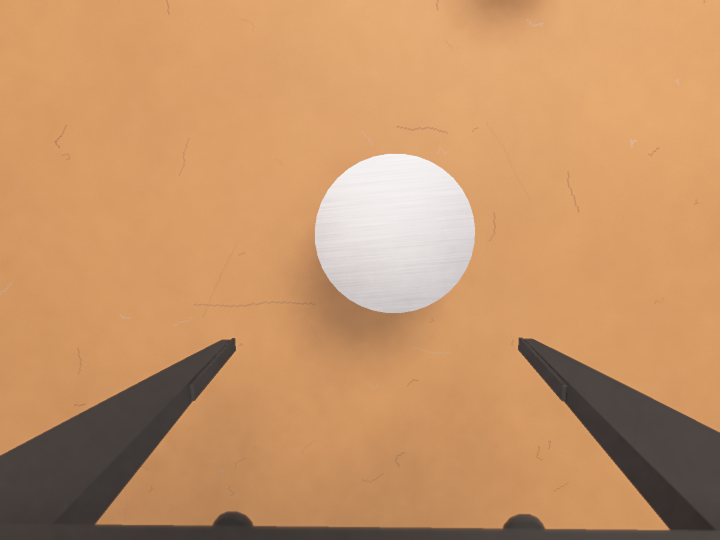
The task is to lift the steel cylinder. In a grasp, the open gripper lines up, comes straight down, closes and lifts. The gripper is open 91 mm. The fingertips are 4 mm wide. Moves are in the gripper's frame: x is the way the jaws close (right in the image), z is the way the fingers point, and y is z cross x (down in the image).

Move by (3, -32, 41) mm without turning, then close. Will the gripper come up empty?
No.

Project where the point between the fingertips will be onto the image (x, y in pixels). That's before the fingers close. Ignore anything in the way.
(381, 231)

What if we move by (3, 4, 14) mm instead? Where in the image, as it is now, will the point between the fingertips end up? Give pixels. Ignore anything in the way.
(383, 339)

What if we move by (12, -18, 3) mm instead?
(411, 285)

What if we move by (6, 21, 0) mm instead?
(394, 403)

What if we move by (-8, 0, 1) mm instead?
(352, 343)
